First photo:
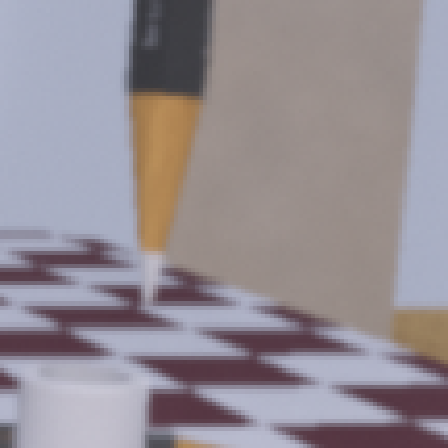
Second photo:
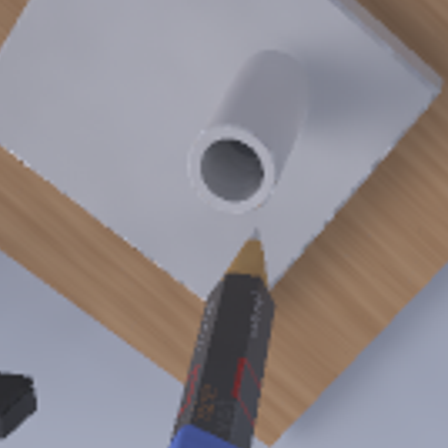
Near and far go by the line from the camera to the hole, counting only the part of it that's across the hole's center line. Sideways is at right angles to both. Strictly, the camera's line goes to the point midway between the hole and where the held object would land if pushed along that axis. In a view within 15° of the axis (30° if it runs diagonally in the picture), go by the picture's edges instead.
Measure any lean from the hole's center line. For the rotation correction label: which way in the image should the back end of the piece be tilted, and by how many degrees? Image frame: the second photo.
Left, 5.1°
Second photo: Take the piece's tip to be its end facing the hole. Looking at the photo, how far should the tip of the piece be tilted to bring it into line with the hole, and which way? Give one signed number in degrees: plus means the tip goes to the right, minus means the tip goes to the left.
5.1°
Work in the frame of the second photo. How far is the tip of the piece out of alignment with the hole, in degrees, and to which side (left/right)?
5.1 degrees, left
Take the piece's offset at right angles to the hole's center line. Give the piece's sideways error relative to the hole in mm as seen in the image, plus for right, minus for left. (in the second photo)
+8.0 mm
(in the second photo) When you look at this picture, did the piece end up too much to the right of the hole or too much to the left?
right
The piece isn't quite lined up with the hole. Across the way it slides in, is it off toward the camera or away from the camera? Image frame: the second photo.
away
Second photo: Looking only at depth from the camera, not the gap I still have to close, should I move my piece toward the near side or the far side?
Toward the near side.
